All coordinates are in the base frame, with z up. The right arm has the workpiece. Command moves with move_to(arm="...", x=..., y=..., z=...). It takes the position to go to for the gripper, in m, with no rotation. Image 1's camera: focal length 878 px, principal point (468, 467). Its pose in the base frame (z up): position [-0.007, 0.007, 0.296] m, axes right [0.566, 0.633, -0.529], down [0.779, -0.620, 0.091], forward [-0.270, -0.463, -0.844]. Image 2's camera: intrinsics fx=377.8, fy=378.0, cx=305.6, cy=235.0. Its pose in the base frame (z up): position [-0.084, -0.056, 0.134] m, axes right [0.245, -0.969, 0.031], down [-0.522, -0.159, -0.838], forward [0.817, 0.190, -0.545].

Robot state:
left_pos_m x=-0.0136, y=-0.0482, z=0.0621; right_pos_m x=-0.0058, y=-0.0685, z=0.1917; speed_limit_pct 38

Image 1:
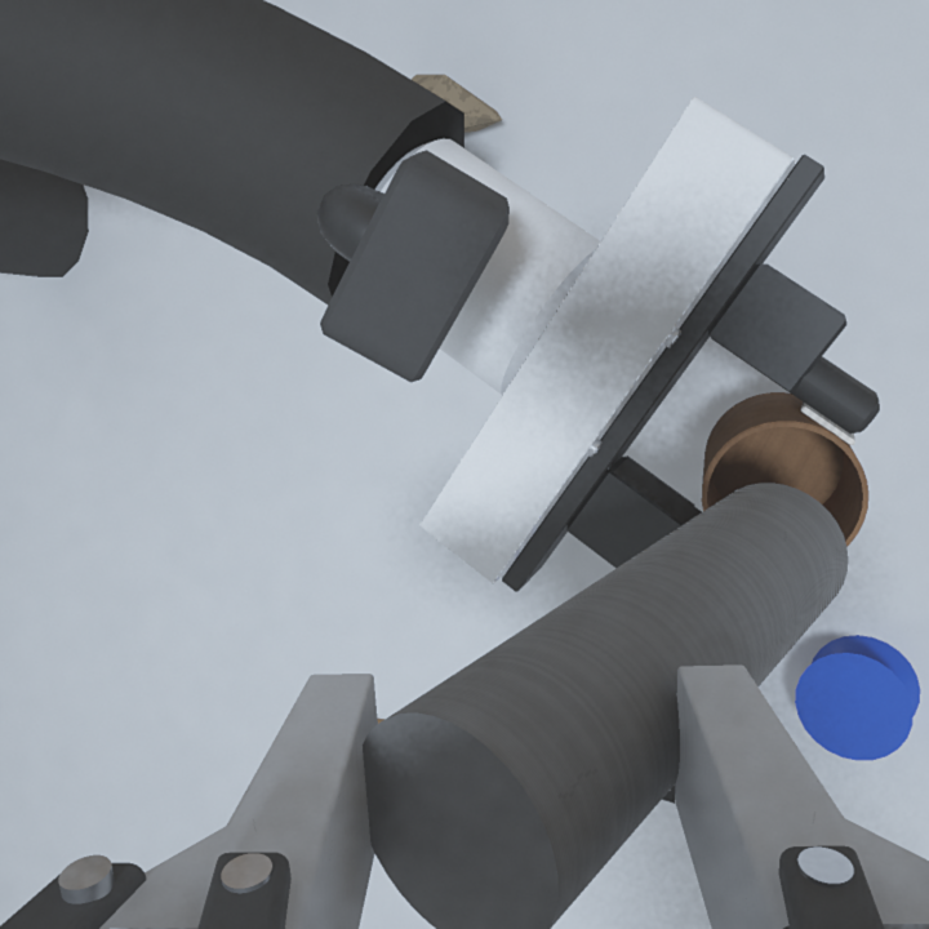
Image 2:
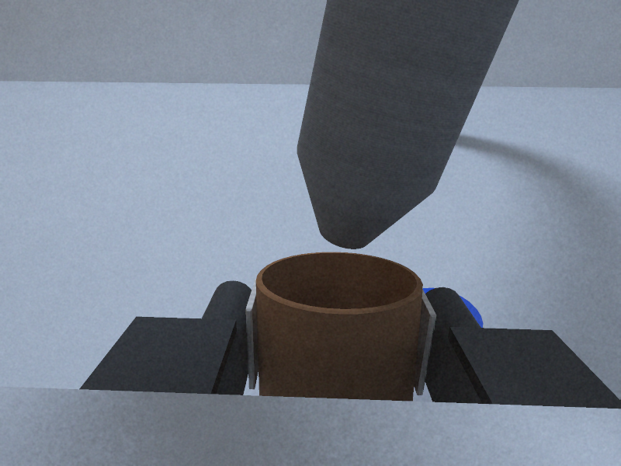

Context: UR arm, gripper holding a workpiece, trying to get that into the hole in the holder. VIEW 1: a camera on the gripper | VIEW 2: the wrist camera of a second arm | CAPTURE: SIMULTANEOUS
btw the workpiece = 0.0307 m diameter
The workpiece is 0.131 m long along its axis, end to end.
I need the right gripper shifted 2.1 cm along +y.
move_to(arm="right", x=-0.0058, y=-0.0475, z=0.1917)

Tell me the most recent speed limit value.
38%
